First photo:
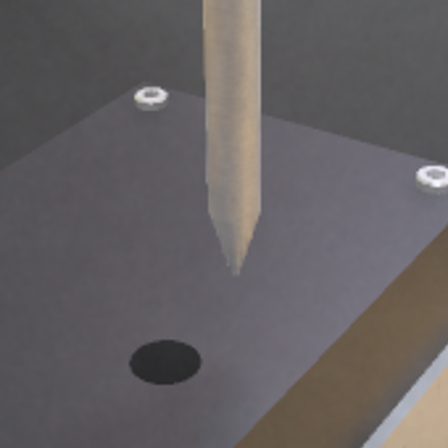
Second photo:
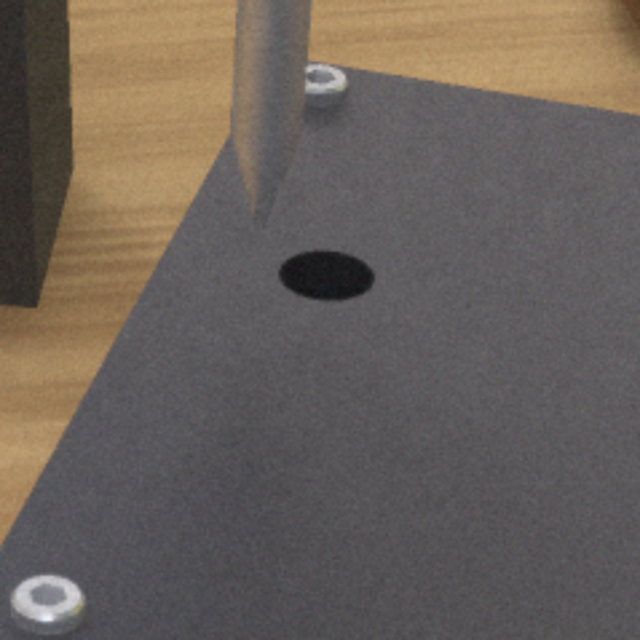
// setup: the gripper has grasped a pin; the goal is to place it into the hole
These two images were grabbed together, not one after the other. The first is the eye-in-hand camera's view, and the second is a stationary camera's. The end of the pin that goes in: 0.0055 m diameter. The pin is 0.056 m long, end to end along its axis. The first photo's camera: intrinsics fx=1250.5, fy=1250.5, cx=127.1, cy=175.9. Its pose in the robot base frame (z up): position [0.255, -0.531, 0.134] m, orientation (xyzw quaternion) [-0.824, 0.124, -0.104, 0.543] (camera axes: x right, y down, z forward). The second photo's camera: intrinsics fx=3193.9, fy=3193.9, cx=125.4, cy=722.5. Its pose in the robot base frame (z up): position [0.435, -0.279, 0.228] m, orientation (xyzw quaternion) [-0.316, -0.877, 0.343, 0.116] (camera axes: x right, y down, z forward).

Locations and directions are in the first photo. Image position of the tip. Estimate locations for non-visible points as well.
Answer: (235, 273)
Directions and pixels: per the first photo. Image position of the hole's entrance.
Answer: (165, 361)
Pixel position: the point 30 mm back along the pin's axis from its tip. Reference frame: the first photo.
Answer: (232, 10)
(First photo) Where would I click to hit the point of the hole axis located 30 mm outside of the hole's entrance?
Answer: (153, 112)
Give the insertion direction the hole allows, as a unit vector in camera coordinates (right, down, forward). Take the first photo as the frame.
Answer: [0.05, 0.87, 0.50]
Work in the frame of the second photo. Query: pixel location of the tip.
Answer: (260, 224)
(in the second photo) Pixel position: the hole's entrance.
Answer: (326, 275)
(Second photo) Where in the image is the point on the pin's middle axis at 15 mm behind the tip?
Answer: (271, 46)
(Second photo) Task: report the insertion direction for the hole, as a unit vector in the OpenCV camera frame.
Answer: [-0.03, 0.77, 0.63]
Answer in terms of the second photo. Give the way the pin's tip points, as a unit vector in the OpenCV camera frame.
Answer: [-0.03, 0.77, 0.63]
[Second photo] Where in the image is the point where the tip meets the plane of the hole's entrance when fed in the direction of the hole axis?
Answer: (254, 317)
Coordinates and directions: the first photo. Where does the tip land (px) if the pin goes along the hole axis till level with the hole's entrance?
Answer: (236, 336)
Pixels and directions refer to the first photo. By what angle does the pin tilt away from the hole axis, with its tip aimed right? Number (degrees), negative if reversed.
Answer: 0
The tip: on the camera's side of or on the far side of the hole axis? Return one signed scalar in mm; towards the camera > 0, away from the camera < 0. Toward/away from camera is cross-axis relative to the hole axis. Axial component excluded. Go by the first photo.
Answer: -4.1
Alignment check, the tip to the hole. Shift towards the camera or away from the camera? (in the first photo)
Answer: Towards
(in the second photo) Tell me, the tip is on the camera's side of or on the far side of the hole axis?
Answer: Camera's side
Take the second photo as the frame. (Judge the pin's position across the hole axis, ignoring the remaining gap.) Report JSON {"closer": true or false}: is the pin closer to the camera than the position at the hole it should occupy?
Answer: {"closer": true}
